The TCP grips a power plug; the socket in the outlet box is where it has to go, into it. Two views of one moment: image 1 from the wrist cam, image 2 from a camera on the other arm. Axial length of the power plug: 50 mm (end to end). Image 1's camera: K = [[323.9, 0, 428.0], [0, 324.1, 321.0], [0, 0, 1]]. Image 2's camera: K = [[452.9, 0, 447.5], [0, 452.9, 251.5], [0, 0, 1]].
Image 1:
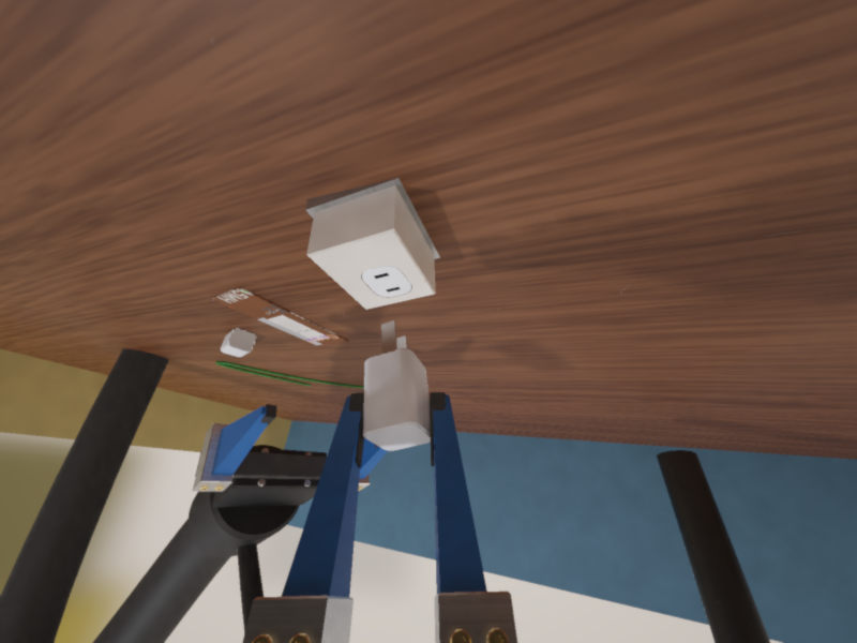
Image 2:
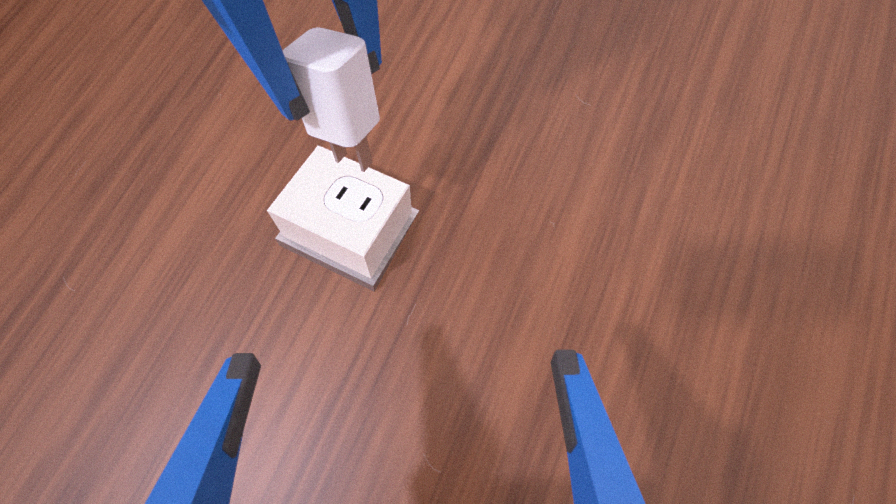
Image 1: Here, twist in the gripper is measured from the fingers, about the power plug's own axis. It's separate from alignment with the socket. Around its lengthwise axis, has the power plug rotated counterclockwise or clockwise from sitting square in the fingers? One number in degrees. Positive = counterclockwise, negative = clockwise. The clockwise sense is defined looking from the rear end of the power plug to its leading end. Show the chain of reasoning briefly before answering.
Across its leading end, its midline runs from (388, 332) to (400, 328)
Square in the fingers, that would run from (387, 330) to (401, 329)
So it's rolled about 21° counterclockwise
Answer: 21

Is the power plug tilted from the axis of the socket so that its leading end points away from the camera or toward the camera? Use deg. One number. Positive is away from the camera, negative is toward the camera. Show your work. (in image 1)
If it were straight, the power plug would be seen about 64° from end-on
It's seen about 53° from end-on
Its rear end leans 64 - 53 = 11° toward the camera, so its leading end points away from the camera
Answer: 11

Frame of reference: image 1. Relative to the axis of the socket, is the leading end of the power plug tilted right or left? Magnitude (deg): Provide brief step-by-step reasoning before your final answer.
Leading end at (394, 330)
50 mm back along its center line: (399, 438)
If it were straight, that would be at (392, 445)
The difference has a component of 7.1 px right
At about 2.65 px/mm, that's 7.1 / 2.65 = 2.7 mm
Its rear end leans asin(2.7 / 50) = 3° that way, so its leading end points left
Answer: 3° left

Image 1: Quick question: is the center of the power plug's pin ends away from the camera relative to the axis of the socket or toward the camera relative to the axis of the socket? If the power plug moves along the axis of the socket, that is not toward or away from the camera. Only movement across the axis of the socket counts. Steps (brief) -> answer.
Image 1: leading end at (394, 330), socket at (387, 282)
Image 2: leading end at (354, 163), socket at (353, 198)
Let g be the gap along the axis, d the offset away from image 1's camera, and s the offset to the right in image 1
s ≈ 4.0 mm
In image 1 it looks 21.7 mm out along the axis: 0.82 g + 0.57 d - 0.01 s = 21.7
In image 2 it looks 13.8 mm out along the axis: 0.55 g - 0.79 d + 0.27 s = 13.8
Solving: g = 25.4 mm, d = 1.6 mm
Answer: away

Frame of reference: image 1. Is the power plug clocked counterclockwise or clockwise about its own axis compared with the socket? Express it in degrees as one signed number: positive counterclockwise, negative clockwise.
-1

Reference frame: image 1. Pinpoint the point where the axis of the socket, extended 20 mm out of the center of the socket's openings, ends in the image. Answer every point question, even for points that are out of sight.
(386, 318)

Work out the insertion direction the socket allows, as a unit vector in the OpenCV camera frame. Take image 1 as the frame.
[-0.03, -0.88, 0.47]

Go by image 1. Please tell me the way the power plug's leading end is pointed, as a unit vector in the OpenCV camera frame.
[-0.10, -0.78, 0.62]

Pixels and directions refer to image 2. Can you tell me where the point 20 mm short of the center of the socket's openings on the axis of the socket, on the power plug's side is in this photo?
(346, 172)

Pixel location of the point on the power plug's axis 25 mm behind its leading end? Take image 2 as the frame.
(340, 112)

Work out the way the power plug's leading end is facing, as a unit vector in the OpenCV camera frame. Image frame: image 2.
[0.04, 0.59, 0.81]

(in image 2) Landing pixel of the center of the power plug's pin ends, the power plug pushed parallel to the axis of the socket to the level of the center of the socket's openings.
(362, 196)

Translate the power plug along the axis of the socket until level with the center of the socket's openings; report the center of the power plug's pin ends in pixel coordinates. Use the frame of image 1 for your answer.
(395, 285)
